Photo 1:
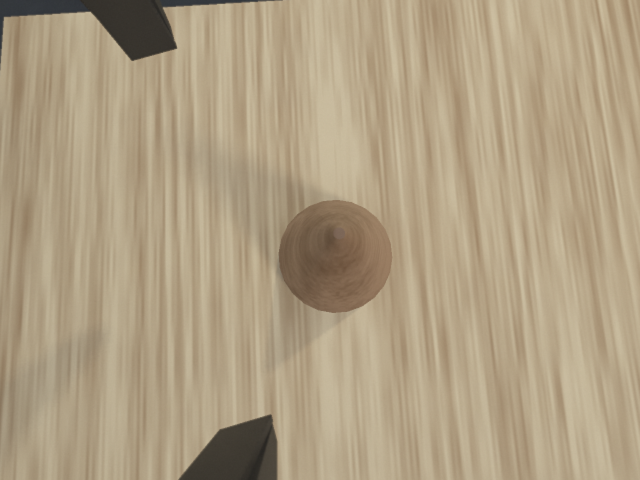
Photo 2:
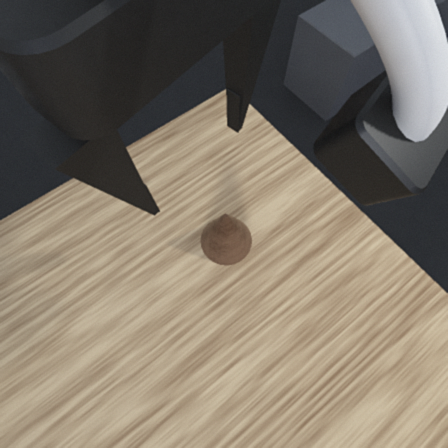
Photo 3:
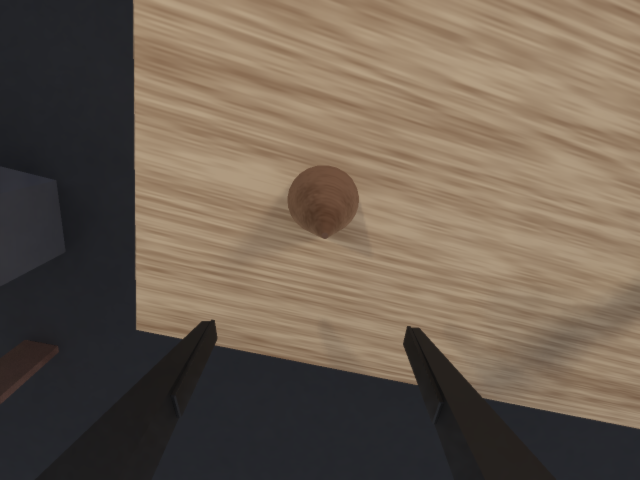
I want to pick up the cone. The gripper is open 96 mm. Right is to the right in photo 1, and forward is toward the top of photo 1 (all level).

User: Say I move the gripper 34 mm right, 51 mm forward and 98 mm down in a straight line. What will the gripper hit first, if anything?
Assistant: The cone
